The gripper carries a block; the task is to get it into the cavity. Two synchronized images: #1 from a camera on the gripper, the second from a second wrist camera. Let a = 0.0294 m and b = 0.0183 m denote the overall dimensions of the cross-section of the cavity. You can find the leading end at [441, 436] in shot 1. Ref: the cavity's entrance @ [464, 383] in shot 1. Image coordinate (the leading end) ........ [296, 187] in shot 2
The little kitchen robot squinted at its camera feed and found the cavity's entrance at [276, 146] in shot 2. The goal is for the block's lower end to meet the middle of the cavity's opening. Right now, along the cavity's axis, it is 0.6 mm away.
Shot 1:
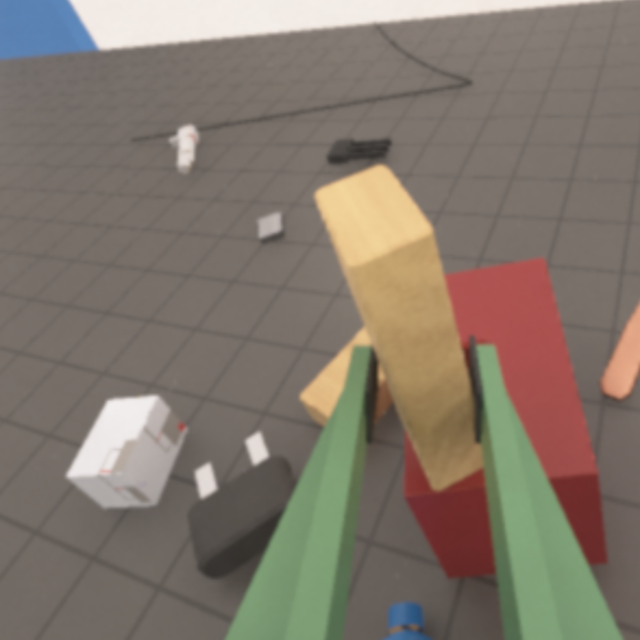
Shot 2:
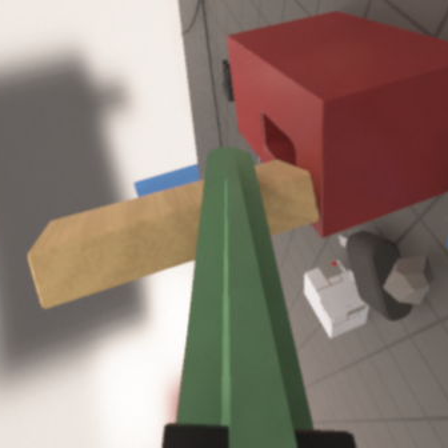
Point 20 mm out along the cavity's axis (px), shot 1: [451, 343]
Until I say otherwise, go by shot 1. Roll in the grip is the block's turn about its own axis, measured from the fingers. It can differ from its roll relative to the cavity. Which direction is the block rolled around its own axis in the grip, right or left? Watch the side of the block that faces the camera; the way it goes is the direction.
Right
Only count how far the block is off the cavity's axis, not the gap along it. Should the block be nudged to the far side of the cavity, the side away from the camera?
Yes
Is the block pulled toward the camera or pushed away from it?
pulled
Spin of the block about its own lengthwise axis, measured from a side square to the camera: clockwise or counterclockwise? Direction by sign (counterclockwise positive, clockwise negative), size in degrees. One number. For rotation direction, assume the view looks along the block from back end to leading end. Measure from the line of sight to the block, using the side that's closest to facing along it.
8
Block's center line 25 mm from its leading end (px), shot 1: [425, 385]
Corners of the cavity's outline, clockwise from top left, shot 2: [260, 111], [293, 145], [295, 186], [263, 147]
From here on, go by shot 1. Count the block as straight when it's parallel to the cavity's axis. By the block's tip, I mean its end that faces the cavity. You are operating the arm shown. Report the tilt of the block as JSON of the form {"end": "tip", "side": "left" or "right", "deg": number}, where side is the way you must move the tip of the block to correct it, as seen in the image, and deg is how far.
{"end": "tip", "side": "right", "deg": 2}
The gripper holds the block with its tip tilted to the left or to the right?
The tip is tilted to the left.
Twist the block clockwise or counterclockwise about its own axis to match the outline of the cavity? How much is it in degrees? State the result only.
23° clockwise
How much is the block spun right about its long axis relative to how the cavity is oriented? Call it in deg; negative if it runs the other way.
23
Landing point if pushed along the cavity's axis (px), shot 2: [298, 186]
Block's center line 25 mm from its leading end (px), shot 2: [231, 206]
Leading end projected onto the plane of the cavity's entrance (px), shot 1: [442, 437]
